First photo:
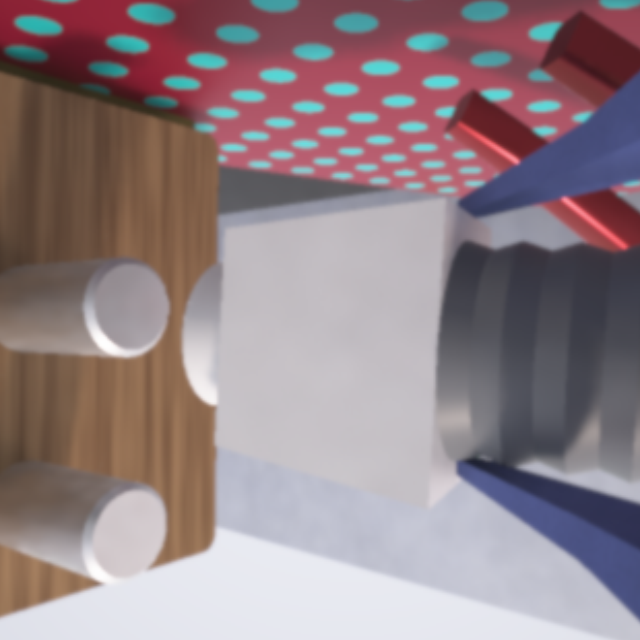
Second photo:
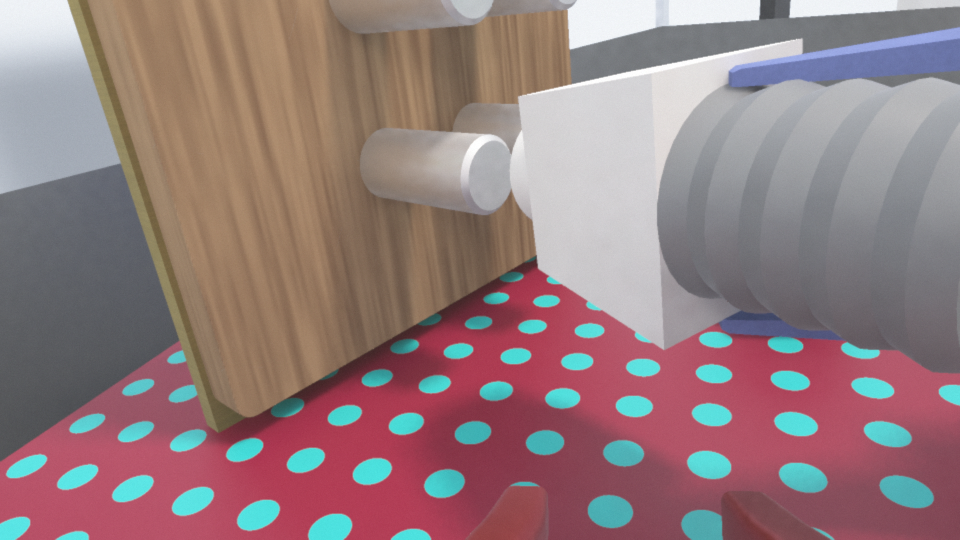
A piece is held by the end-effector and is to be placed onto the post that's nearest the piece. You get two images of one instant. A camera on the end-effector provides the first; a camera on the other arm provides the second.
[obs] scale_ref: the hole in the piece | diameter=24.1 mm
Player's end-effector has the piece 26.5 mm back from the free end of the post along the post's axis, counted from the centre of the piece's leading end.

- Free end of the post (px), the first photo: [132, 307]
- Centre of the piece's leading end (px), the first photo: [222, 333]
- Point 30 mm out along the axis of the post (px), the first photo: [221, 305]
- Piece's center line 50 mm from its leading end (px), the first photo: [448, 349]
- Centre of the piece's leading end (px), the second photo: [558, 166]
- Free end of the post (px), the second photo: [492, 175]
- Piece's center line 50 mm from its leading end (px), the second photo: [720, 191]
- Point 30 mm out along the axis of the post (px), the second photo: [578, 186]
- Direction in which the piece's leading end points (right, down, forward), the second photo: [-0.54, -0.23, 0.81]
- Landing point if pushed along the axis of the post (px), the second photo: [481, 159]
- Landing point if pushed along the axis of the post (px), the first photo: [145, 332]
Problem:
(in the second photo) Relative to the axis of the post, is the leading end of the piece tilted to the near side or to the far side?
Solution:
Far side
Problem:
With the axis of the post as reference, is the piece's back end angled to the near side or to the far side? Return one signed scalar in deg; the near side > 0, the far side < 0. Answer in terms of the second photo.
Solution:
16
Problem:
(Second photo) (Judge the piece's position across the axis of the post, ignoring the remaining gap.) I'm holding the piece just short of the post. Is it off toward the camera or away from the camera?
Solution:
It's off toward the camera.
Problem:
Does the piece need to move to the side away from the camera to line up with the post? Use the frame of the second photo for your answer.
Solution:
Yes
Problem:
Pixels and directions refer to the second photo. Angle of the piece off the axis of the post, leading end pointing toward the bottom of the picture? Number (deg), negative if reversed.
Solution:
-2
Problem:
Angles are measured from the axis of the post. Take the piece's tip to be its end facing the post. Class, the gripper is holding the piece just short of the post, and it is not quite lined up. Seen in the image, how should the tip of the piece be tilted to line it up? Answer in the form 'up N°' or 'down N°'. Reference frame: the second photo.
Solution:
down 2°
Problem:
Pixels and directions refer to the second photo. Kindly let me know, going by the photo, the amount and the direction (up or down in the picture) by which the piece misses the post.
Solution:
Up, 4.4 mm
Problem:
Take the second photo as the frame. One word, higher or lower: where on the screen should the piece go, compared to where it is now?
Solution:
lower
